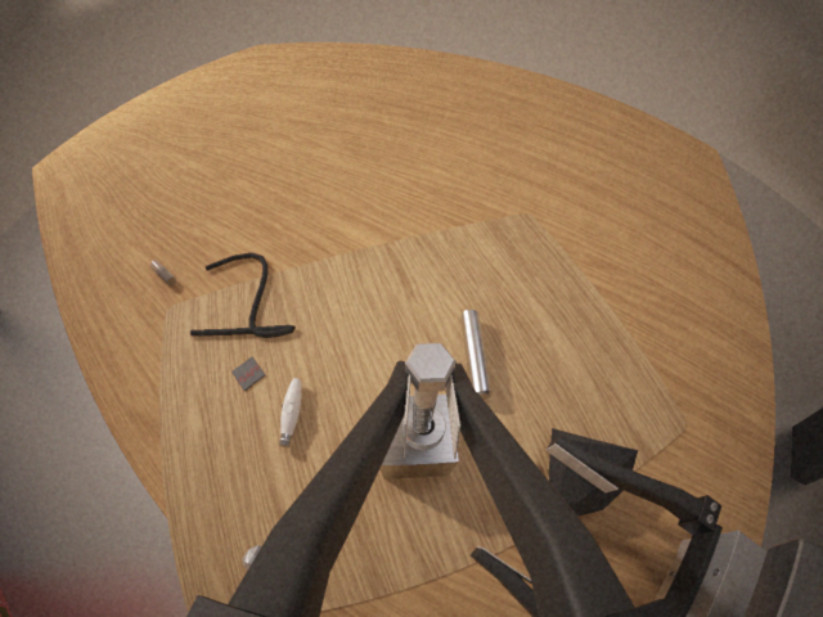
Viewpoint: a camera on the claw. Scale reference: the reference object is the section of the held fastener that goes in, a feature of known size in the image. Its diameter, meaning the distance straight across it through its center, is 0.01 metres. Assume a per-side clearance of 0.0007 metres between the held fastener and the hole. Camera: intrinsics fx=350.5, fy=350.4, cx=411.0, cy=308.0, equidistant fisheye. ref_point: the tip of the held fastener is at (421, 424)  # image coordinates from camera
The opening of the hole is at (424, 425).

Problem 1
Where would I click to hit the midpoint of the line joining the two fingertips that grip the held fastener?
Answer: (428, 376)

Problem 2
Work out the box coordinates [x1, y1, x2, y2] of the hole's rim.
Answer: [413, 415, 435, 435]

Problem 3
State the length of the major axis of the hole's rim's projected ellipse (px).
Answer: 22 px

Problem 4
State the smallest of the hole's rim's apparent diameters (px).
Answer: 20 px

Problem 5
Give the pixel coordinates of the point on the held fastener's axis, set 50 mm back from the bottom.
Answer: (428, 379)

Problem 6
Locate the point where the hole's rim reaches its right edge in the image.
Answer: (435, 426)

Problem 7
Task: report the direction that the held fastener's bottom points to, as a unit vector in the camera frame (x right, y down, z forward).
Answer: [-0.03, 0.63, 0.78]

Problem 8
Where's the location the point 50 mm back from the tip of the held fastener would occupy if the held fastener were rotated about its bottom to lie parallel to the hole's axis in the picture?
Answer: (426, 382)

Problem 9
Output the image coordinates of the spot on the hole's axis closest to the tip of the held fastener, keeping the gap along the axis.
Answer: (424, 422)

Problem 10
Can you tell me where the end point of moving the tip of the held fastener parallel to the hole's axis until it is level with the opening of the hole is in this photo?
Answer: (420, 427)

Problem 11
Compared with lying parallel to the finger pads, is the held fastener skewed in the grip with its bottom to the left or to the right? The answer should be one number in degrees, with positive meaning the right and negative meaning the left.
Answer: -1

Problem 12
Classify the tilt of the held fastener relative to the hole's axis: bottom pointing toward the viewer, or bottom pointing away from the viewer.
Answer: toward

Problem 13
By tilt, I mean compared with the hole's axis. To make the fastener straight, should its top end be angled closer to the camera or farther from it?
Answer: It should be angled closer to the camera.

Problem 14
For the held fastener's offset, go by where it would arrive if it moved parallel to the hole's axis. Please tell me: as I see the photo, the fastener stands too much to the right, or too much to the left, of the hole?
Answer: Too much to the left

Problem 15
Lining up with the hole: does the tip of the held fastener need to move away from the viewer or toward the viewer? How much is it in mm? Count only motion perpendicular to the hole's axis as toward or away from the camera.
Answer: away, 1.6 mm

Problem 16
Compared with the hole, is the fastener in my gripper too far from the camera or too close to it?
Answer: It's too close to the camera.

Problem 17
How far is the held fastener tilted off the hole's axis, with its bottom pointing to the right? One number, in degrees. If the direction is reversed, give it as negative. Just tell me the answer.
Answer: -1
